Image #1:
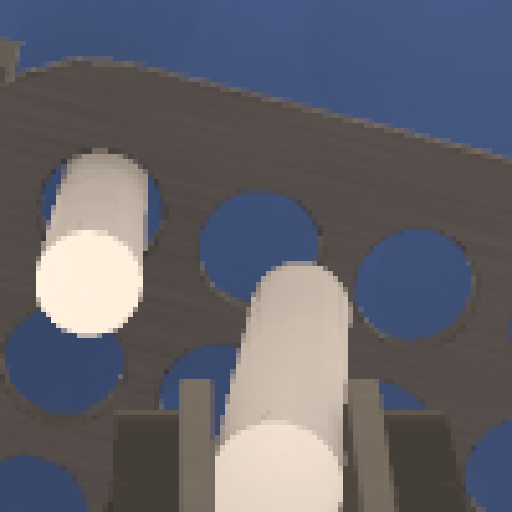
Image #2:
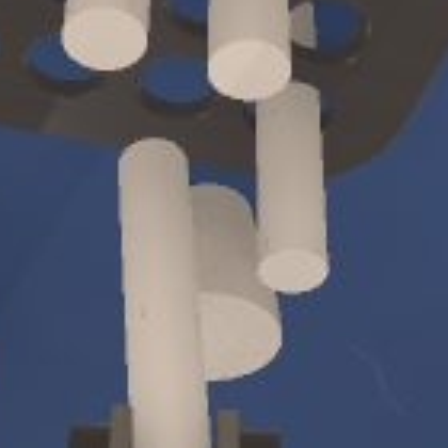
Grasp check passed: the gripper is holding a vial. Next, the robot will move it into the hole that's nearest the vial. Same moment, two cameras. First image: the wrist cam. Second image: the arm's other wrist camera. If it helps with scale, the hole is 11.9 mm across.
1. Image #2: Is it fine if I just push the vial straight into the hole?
Not yet. Swing the vial's tail end 5.1° to the left, pivoting on its leading end. Move the vial 0.31 cm to the right and 0.18 cm further from the camera. Then push it straight in.
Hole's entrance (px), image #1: (259, 251)
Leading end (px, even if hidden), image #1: (300, 308)
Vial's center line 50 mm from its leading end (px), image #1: (277, 477)
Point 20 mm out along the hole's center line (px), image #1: (268, 302)
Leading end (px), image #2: (152, 159)
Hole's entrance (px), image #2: (179, 89)
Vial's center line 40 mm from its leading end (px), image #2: (169, 424)
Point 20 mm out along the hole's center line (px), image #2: (174, 196)
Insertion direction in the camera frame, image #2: [0.03, -0.86, 0.51]
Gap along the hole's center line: 1.52 cm
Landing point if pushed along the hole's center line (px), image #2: (156, 79)
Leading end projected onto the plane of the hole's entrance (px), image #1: (291, 269)
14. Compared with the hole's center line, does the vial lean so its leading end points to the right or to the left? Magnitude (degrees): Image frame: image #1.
Right, 5.1°
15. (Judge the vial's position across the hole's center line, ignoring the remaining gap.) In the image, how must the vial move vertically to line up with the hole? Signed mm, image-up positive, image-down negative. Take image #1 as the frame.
+1.8 mm
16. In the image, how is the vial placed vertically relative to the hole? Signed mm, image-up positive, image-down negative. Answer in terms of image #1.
-1.8 mm
